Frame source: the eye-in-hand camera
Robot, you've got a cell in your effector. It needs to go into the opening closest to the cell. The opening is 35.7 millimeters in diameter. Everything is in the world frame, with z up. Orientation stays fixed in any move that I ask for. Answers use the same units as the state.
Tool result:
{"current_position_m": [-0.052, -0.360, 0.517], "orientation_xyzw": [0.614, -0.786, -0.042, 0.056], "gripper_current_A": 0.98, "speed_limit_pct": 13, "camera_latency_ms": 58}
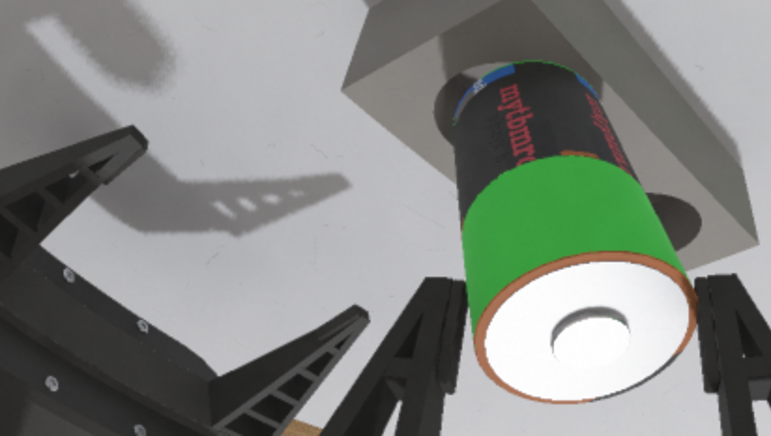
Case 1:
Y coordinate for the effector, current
-0.360 m
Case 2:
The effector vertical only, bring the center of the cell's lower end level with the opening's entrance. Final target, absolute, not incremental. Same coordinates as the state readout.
[-0.052, -0.360, 0.511]
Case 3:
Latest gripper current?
0.98 A
